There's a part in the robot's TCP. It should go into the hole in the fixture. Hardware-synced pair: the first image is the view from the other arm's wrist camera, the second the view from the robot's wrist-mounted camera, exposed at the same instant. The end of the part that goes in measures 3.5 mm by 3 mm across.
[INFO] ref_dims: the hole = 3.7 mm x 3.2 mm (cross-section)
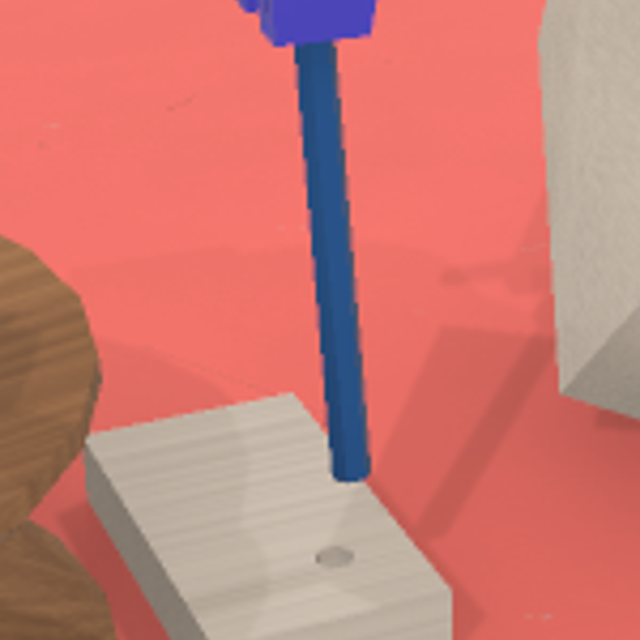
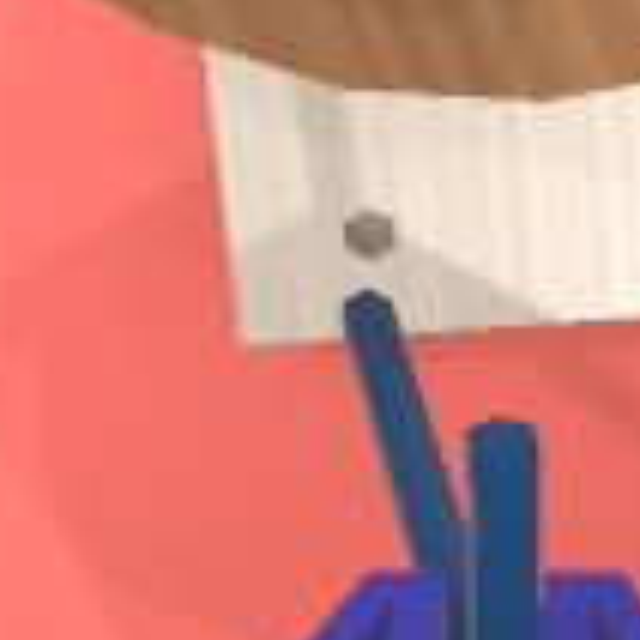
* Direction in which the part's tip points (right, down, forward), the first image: [0.06, 0.96, 0.26]
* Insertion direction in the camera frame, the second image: [0.00, -0.30, 0.95]
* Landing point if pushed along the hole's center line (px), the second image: (374, 261)
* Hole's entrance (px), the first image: (334, 557)
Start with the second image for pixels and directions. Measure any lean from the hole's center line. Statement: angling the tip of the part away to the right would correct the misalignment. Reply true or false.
true
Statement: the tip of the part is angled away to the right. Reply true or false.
false
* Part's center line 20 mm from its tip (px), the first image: (332, 247)
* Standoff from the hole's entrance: 7.4 mm
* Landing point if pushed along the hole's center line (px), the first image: (353, 551)
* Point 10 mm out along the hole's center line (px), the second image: (357, 304)
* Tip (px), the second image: (365, 312)
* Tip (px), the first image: (352, 477)
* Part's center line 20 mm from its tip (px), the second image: (414, 469)
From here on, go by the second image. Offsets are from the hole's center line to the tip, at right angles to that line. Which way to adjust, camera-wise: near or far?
Near.
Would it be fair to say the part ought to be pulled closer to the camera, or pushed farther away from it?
pulled
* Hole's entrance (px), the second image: (370, 235)
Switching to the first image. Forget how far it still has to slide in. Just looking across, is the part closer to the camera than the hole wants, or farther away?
farther away
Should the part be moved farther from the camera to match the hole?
No
